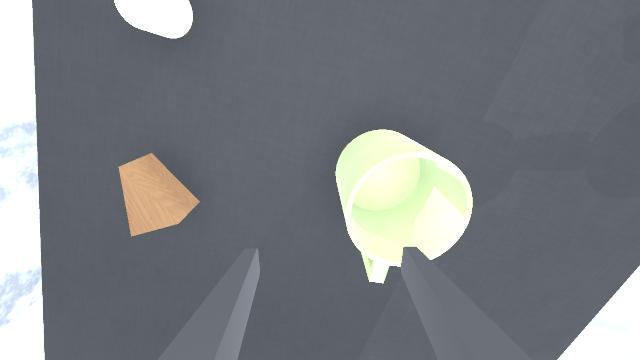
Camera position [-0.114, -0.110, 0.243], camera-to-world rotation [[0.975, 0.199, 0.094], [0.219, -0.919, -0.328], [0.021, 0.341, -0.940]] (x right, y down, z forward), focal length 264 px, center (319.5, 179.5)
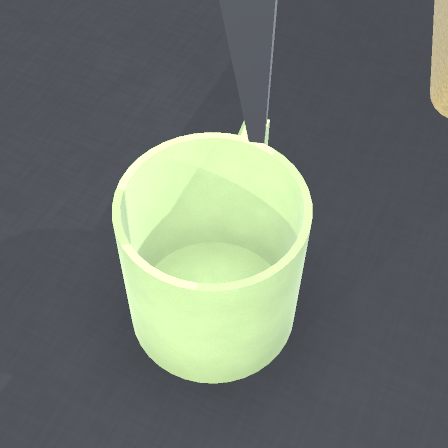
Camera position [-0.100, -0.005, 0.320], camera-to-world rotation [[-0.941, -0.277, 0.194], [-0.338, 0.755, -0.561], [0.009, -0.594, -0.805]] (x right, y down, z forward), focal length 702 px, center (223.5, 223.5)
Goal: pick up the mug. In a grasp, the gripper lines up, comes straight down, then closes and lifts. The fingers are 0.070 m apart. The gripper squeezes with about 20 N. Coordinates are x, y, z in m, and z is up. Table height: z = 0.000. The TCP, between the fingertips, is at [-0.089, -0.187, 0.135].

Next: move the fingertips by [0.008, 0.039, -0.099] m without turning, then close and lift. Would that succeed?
No
